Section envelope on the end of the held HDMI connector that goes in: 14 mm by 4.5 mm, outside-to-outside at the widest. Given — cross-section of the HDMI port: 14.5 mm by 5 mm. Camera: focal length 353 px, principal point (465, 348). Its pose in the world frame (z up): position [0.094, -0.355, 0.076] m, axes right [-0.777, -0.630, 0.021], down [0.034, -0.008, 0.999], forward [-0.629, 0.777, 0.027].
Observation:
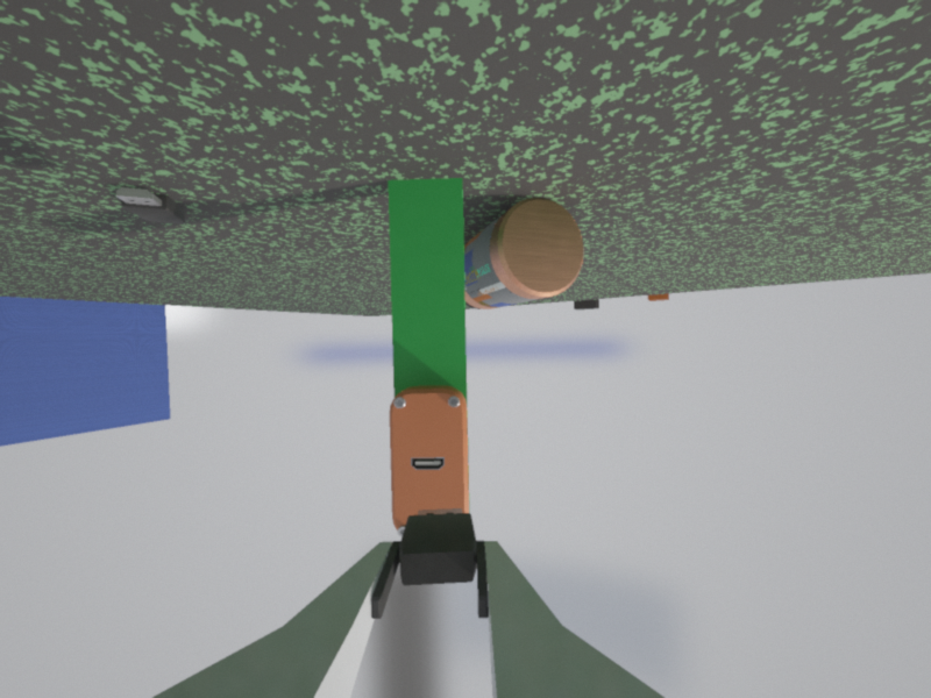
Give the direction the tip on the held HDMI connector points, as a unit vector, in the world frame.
[-0.58, 0.80, 0.13]
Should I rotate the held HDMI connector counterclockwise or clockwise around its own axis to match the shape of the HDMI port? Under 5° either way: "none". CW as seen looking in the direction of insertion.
none
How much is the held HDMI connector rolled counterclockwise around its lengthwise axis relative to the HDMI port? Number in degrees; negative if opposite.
0
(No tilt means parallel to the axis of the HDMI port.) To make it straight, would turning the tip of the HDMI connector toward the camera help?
Yes
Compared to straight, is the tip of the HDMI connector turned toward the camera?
No
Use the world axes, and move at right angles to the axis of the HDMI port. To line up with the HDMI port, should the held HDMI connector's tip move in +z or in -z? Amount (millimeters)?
-z, 2 mm
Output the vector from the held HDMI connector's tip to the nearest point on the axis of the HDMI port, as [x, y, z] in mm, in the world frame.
[7.3, 6.1, -1.7]
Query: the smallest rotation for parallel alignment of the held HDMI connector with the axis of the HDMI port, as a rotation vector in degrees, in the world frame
[-6, -5, 4]
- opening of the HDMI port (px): (427, 463)
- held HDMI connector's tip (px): (440, 516)
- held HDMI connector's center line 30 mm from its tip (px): (438, 561)
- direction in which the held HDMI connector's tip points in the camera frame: [-0.05, 0.11, 0.99]
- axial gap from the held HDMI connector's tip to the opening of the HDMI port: 44 mm
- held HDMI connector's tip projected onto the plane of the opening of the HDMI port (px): (449, 467)
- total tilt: 9°
